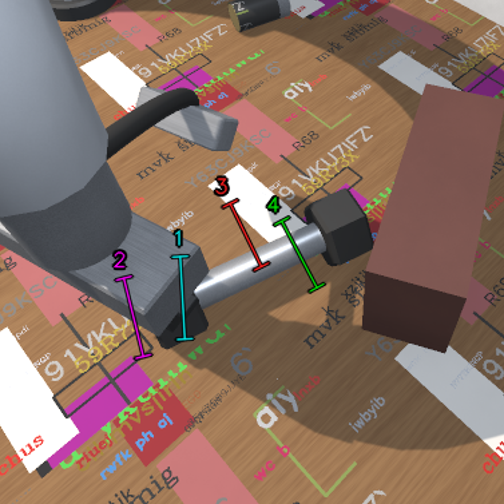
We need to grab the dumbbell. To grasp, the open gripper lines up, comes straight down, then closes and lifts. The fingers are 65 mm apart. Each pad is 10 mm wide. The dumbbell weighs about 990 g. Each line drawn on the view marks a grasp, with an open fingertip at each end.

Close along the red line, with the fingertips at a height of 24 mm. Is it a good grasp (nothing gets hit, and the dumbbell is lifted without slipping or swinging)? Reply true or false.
false
